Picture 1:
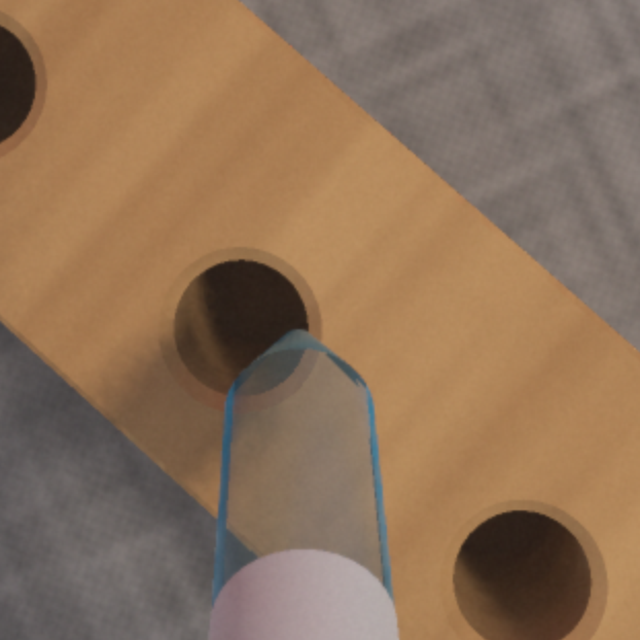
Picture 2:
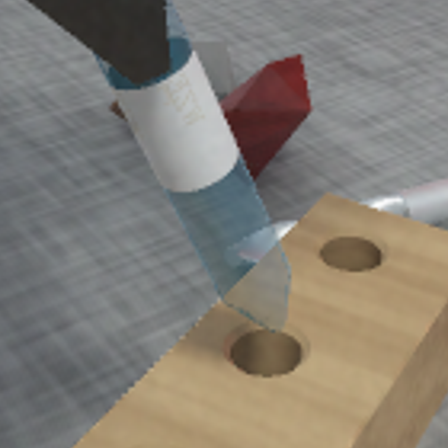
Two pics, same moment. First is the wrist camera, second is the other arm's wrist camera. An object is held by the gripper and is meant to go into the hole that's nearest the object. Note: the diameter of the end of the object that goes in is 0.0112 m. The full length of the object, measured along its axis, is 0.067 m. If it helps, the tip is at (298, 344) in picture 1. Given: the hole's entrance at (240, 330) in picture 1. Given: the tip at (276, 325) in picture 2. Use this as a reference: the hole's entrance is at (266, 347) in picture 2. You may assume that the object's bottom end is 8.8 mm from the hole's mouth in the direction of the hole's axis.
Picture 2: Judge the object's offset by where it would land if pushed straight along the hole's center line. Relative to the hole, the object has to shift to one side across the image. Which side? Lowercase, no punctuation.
left
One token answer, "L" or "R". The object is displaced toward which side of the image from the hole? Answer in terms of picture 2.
R
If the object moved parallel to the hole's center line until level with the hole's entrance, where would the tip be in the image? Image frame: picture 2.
(274, 368)
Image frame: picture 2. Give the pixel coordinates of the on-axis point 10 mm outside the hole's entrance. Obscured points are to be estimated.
(268, 298)
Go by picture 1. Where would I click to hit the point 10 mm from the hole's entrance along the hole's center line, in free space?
(231, 349)
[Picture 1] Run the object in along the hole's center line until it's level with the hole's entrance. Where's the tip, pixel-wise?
(301, 328)
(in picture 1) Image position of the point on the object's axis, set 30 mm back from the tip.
(302, 596)
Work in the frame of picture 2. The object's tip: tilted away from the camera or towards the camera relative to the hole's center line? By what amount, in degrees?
away, 7°
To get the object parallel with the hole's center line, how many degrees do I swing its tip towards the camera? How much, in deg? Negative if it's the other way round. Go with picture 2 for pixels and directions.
7
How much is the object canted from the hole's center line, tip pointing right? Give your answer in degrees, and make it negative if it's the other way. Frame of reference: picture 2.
20
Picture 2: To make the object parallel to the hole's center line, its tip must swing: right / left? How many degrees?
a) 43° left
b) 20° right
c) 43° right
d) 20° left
d
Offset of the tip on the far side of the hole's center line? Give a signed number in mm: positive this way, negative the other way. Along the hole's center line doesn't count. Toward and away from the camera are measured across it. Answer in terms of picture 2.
-5.1
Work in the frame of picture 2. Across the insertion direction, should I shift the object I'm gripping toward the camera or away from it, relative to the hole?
I should shift it away from the camera.
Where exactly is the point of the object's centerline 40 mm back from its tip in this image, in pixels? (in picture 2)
(178, 121)
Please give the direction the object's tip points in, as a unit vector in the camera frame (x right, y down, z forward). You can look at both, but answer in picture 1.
[0.00, -0.29, 0.96]
